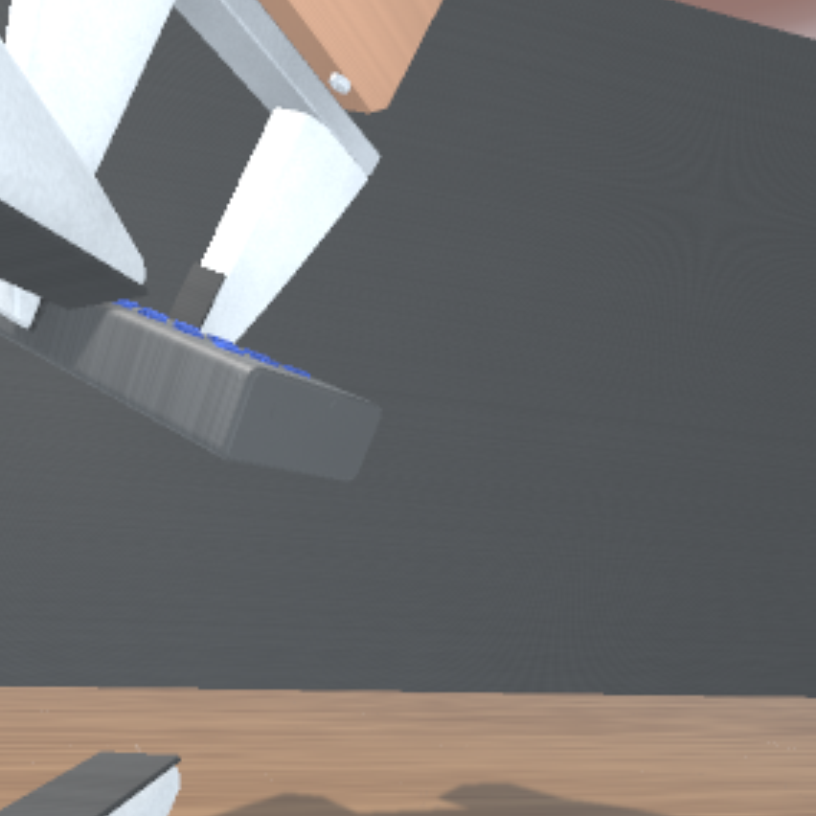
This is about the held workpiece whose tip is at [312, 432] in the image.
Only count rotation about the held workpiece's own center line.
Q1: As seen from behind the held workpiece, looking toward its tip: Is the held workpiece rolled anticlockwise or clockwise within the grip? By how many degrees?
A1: clockwise, 9 deg
